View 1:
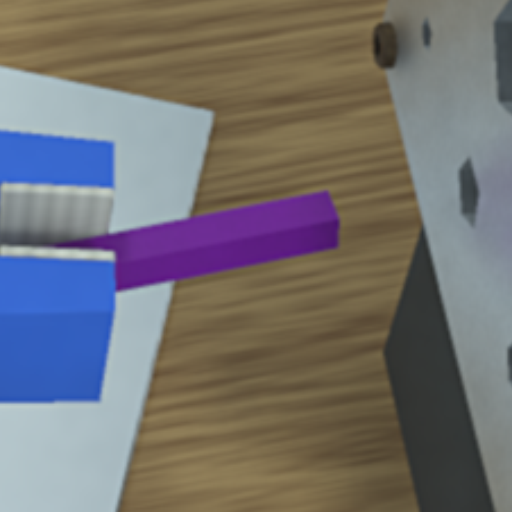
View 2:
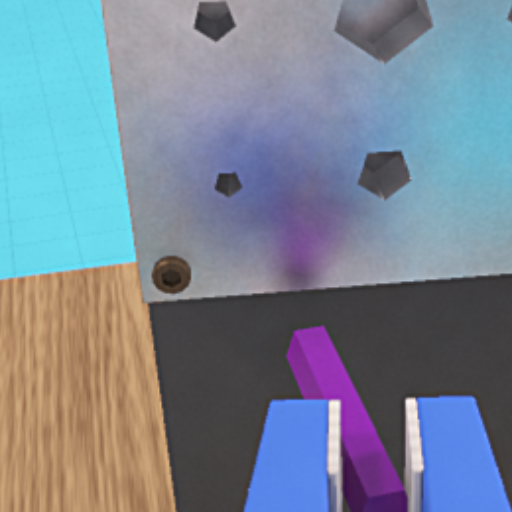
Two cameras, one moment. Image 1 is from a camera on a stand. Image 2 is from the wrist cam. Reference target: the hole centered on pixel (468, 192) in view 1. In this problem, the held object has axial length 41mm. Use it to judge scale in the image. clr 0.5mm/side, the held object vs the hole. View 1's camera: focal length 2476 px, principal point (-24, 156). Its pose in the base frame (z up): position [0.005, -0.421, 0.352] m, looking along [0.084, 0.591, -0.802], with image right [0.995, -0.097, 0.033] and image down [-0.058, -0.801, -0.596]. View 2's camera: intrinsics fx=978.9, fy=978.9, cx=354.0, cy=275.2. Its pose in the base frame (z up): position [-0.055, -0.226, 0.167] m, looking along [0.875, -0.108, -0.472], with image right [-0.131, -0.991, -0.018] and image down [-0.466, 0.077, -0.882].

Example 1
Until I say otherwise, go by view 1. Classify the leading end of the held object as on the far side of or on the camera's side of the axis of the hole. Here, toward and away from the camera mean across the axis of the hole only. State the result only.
Far side
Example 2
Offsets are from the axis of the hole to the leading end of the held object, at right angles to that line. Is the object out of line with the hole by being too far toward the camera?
No
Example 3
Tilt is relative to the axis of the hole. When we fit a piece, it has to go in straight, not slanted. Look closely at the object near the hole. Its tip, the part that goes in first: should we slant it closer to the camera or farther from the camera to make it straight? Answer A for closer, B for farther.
A
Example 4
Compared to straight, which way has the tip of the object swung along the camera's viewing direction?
Away from the camera
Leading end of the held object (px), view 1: (330, 218)
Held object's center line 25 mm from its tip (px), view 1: (152, 254)
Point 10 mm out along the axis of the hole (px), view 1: (389, 197)
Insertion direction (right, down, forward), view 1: [0.99, -0.06, 0.08]
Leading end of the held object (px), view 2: (309, 345)
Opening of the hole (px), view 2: (384, 173)
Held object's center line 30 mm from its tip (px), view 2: (361, 459)
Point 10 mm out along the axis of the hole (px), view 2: (394, 198)
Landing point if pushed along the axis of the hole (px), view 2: (303, 312)
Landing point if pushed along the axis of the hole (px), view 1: (410, 214)
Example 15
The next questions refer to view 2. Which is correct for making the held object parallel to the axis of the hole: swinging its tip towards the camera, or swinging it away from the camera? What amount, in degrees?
Away, 3°
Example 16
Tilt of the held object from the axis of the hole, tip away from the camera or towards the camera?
Towards
